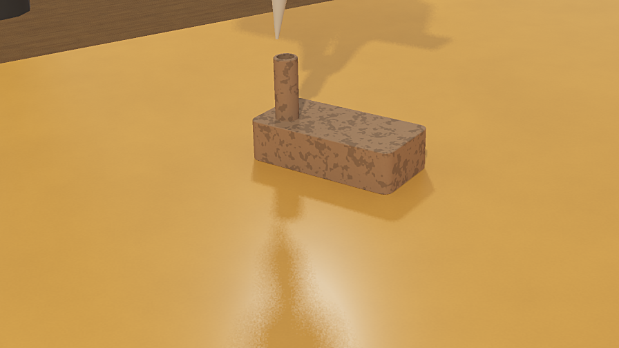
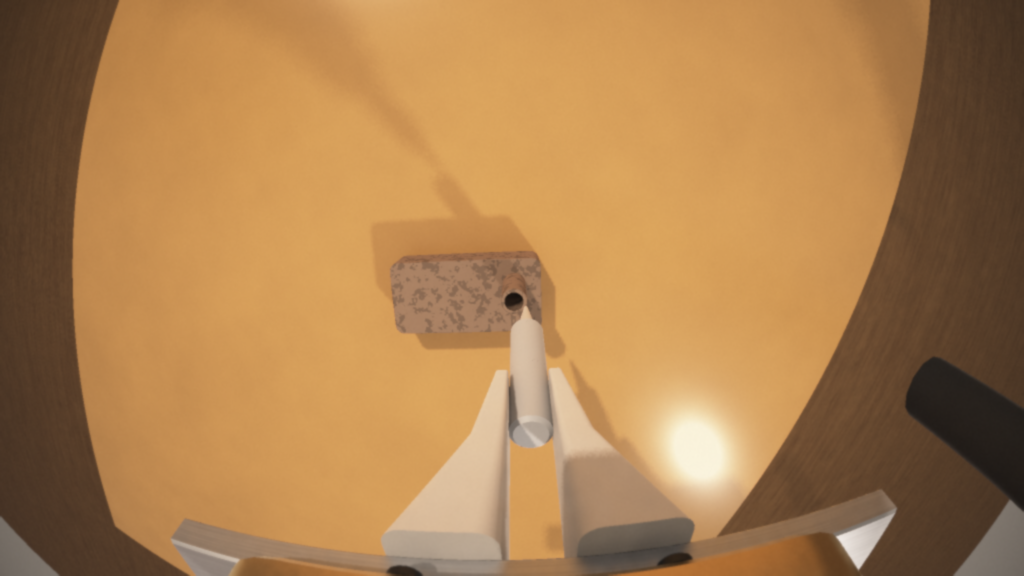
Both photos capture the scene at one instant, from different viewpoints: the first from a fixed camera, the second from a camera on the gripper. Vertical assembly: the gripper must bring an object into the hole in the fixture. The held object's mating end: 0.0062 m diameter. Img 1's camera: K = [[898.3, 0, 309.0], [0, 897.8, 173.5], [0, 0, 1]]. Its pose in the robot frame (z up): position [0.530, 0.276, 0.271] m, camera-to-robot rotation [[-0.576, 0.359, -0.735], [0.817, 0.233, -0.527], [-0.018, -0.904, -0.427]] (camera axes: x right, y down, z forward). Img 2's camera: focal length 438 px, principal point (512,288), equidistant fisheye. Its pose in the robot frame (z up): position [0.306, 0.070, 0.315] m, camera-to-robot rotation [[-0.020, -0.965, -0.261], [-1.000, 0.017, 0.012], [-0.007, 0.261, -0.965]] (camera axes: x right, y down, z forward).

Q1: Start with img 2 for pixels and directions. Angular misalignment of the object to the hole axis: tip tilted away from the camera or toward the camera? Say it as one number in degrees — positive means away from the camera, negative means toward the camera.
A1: -8
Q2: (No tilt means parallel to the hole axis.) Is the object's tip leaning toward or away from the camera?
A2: It's leaning toward the camera.
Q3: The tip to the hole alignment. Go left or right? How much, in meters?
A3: Left, 0.0041 m
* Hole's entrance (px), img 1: (285,56)
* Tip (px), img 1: (276,38)
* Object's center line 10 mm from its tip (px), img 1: (278,13)
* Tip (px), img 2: (525,307)
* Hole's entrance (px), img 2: (513,301)
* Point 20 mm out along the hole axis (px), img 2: (513,319)
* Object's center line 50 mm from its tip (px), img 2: (529,395)
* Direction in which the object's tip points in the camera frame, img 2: [0.01, -0.40, 0.92]
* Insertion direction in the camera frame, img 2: [0.01, -0.26, 0.97]
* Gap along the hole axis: 0.0065 m
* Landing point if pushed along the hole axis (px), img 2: (525,302)
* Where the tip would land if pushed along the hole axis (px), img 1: (277,54)
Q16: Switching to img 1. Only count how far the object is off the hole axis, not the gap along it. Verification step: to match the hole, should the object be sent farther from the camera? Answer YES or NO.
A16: NO
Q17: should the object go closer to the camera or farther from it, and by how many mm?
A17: closer to the camera, 2.7 mm
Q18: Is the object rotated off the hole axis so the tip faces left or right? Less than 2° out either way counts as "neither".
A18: Left
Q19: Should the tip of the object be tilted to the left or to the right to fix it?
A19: The tip should be tilted to the right.
